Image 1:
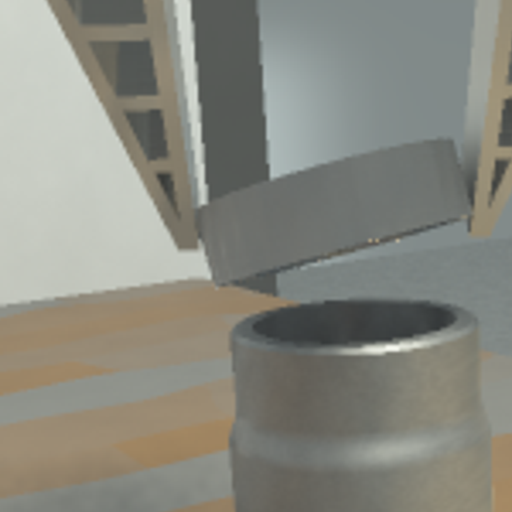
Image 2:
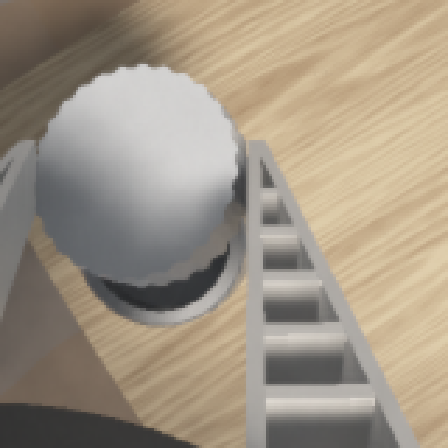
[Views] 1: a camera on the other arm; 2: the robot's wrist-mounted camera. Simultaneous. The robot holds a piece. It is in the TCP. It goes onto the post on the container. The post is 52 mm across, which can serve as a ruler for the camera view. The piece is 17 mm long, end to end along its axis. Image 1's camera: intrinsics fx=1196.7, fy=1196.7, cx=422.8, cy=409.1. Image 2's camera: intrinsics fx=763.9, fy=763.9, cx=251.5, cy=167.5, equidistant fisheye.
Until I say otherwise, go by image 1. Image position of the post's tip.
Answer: (355, 321)
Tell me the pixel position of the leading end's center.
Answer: (344, 251)
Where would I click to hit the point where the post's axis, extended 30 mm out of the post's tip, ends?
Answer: (347, 175)
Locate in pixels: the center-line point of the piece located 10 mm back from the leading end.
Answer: (332, 207)
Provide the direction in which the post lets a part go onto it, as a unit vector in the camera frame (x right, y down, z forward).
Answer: [0.03, 0.96, 0.28]
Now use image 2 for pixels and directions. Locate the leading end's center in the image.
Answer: (151, 183)
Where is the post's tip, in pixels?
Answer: (158, 240)
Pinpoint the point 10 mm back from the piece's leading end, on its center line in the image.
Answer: (139, 175)
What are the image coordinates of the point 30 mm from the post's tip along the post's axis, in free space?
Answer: (144, 243)
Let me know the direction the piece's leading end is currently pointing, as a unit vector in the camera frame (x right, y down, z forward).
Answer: [0.22, 0.25, 0.94]
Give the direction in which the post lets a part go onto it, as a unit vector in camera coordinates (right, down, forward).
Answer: [0.01, 0.07, 1.00]
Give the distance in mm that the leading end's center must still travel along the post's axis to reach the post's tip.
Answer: 12.2 mm
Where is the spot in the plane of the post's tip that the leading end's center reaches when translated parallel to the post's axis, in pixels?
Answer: (157, 185)
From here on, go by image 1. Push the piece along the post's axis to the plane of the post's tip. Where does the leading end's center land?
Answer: (347, 306)
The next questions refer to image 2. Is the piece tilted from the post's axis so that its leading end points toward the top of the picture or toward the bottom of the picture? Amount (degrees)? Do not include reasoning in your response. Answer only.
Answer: 10.1° down
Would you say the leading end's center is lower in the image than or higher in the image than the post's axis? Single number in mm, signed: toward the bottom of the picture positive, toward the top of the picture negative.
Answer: -16.4
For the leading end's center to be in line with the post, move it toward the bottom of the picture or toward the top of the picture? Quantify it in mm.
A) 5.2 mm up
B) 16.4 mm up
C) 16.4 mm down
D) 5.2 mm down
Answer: C
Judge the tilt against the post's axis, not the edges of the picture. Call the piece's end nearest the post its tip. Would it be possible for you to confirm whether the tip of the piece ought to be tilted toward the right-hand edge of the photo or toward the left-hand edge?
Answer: It ought to be tilted toward the left-hand edge.
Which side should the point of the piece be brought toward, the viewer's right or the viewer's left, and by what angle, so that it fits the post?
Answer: The viewer's left, 12.5°
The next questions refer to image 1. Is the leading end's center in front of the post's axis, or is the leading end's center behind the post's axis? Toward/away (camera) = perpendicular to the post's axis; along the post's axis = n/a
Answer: behind
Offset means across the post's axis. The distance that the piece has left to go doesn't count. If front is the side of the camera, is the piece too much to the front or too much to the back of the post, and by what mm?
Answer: Too much to the back, 16.3 mm.
